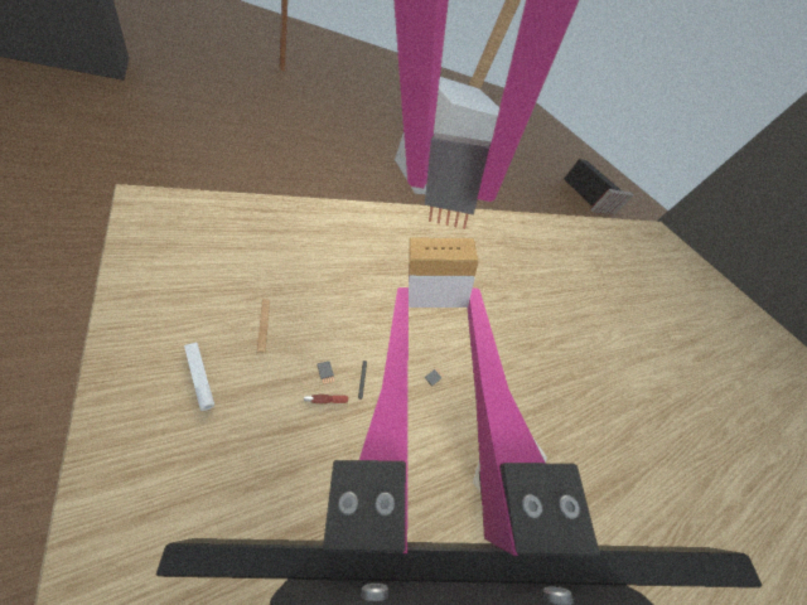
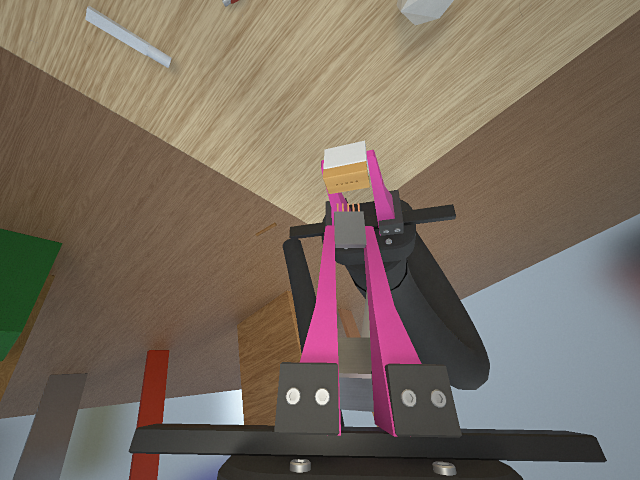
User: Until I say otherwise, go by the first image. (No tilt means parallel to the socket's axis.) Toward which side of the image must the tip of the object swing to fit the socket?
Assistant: Right
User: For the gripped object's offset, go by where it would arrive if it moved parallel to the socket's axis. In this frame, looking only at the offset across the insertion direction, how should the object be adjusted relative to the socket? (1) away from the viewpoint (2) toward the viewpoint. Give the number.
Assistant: 1
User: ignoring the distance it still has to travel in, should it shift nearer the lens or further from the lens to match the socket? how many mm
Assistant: further from the lens, 2.9 mm
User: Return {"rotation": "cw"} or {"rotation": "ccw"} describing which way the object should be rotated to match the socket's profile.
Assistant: {"rotation": "ccw"}
